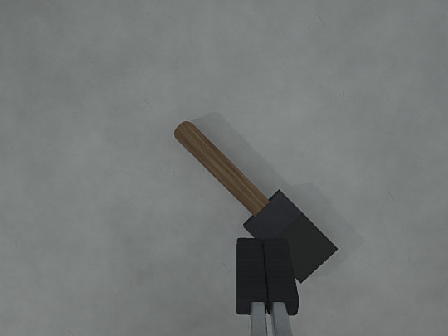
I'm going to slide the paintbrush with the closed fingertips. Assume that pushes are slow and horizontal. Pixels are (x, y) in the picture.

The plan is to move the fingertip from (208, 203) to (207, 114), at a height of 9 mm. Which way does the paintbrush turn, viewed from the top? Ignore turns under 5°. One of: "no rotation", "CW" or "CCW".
CW
